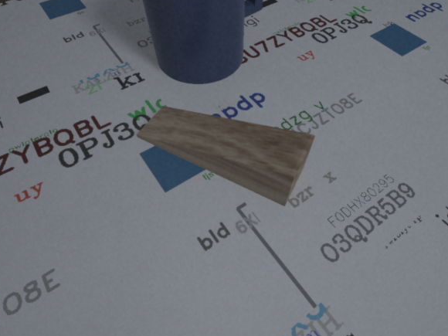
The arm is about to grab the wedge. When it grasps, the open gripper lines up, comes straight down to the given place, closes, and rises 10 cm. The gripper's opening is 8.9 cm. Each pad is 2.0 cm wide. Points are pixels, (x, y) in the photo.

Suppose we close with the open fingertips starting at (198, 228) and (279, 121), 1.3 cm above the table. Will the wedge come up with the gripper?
Yes.
